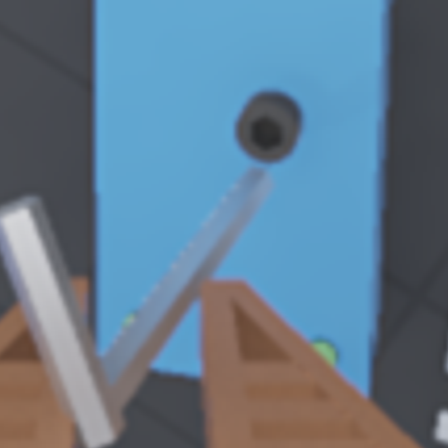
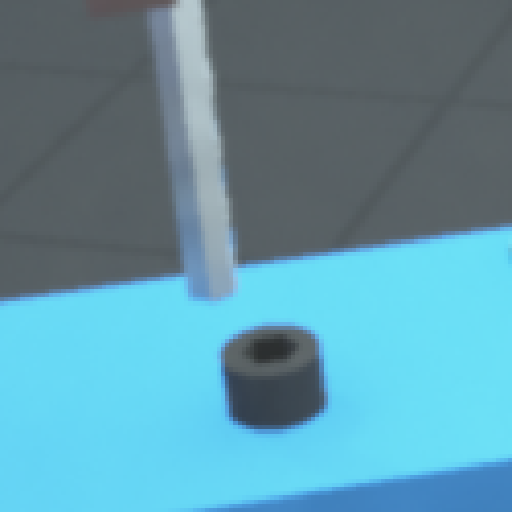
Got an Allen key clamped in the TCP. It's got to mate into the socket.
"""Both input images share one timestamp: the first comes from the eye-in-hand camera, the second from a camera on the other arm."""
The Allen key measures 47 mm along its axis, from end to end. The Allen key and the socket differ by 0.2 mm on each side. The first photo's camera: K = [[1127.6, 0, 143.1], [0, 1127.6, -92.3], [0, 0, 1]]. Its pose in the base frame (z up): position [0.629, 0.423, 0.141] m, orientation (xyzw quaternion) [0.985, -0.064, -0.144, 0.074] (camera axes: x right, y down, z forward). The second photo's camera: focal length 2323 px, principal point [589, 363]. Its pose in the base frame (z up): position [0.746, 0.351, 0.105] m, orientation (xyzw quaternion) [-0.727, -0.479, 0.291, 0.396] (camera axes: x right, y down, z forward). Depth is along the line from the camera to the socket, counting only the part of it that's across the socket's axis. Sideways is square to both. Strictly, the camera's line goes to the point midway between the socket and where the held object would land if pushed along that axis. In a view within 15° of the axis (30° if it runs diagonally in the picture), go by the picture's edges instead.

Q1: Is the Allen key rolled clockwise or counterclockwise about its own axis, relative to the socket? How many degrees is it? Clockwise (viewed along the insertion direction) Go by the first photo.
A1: Unclear from this view: somewhere between 11° counterclockwise and 39° counterclockwise. A closer look or another angle would help.

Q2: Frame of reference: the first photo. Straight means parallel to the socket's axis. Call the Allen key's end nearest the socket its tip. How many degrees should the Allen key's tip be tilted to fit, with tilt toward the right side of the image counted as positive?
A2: -5°

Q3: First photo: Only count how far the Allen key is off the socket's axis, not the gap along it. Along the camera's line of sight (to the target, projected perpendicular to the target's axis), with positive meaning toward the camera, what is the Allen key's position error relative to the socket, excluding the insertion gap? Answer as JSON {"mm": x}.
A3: {"mm": -3.2}

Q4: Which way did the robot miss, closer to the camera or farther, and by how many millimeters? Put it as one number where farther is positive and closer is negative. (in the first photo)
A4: +3.2 mm
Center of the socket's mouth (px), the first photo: [265, 133]
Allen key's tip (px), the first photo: [258, 180]
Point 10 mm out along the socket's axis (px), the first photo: [249, 167]
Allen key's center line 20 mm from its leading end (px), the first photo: [199, 260]
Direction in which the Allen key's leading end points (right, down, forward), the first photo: [0.36, -0.15, 0.92]
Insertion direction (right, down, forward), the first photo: [0.27, -0.16, 0.95]
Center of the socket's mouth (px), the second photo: [270, 349]
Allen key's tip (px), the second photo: [213, 293]
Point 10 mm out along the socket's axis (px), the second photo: [253, 225]
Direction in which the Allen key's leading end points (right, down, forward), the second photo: [0.05, 0.90, 0.43]
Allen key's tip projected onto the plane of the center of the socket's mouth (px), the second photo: [222, 357]
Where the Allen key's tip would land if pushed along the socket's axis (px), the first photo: [266, 162]

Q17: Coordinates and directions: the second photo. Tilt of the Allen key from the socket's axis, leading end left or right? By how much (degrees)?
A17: 0°
